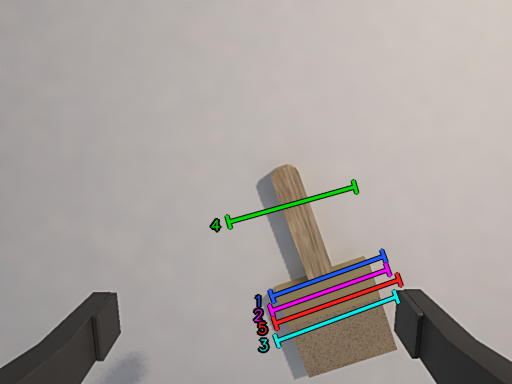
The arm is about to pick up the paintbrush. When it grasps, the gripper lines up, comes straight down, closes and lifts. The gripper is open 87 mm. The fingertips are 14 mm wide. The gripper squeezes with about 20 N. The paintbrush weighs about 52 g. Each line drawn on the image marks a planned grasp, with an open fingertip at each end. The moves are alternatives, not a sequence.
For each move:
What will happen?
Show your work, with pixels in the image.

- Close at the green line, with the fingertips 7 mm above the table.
Open fingertips: [228, 222] and [355, 186]
Way in: clear.
The fingers overlap it by 5 mm from their tips.
Width at the pads: 19 mm
Once gripped, the pads press on it about 5° from head-on.
Weight: about 52 g
Center of mass: [326, 289], 67 mm horizontally from the middle of where it's gripped
The pads can hold that.
Answer: It's held firmly, and lifts cleanly.

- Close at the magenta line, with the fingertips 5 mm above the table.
Open fingertips: [271, 310] and [387, 269]
Way in: clear.
The fingers overlap it by 8 mm from their tips.
Width at the pads: 66 mm
Once gripped, the pads press on it head-on.
Weight: about 52 g
Center of mass: [326, 289], 2 mm horizontally from the middle of where it's gripped
The pads can hold that.
Answer: It's held firmly, and lifts cleanly.
